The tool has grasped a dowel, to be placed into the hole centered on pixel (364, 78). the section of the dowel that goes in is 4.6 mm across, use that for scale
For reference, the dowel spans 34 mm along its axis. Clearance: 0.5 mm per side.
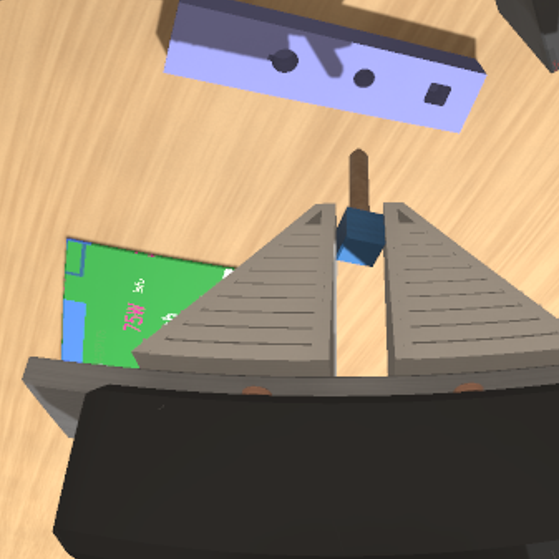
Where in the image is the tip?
(358, 150)

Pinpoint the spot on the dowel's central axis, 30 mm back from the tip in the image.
(359, 239)

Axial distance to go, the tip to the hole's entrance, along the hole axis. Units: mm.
17.0 mm

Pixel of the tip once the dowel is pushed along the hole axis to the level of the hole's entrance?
(348, 114)

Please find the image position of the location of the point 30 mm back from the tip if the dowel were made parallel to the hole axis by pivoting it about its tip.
(381, 230)

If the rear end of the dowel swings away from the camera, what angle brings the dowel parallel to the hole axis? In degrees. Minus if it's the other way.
-2

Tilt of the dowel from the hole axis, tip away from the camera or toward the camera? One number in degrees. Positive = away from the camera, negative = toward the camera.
-2

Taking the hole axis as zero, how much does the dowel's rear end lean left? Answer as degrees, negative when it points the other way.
+10

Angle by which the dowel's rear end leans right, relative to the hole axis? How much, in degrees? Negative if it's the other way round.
-10

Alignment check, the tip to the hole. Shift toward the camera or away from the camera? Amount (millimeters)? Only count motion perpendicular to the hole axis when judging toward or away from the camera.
Toward, 9.4 mm

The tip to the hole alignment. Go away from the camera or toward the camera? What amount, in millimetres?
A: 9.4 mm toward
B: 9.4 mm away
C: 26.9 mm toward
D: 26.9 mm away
A
